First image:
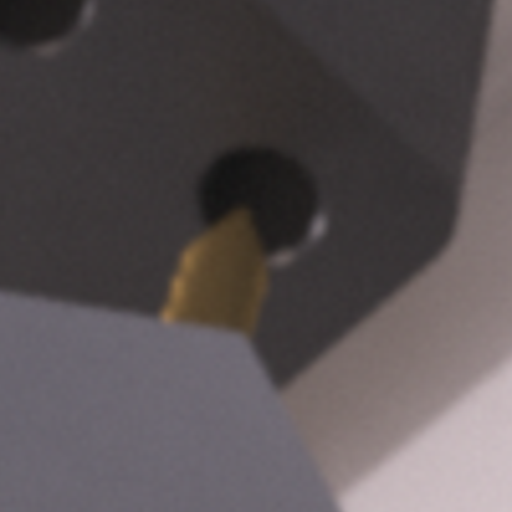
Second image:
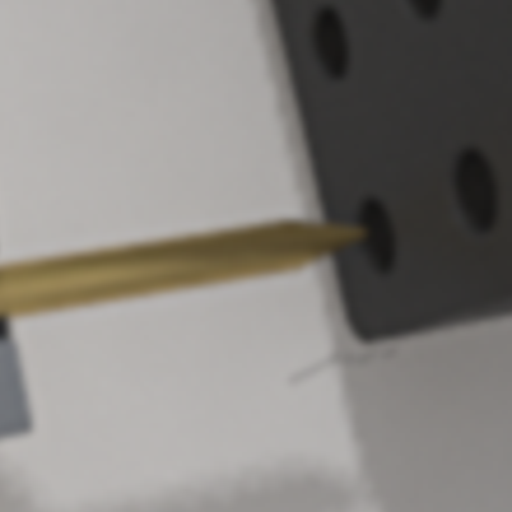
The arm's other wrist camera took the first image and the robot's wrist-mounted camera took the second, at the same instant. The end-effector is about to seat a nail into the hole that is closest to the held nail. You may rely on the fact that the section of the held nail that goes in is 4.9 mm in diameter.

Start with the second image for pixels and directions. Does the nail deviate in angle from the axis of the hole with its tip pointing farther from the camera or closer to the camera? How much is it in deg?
1° farther
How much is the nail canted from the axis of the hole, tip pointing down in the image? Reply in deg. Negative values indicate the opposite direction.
0
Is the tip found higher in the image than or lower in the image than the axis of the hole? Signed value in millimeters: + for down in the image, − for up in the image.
-0.5
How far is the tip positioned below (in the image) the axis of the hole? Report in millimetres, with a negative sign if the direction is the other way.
-0.5
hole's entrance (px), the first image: (258, 206)
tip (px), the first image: (243, 214)
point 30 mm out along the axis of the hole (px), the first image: (183, 468)
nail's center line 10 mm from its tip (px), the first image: (218, 293)
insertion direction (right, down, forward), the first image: [0.17, -0.56, 0.81]
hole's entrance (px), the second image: (374, 236)
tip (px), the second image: (362, 233)
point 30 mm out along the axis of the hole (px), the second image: (73, 287)
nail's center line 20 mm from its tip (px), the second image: (166, 265)
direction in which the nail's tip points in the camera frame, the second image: [0.97, -0.15, 0.20]
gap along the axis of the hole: 1.4 mm
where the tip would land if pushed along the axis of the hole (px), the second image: (376, 231)
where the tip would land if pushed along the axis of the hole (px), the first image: (246, 203)
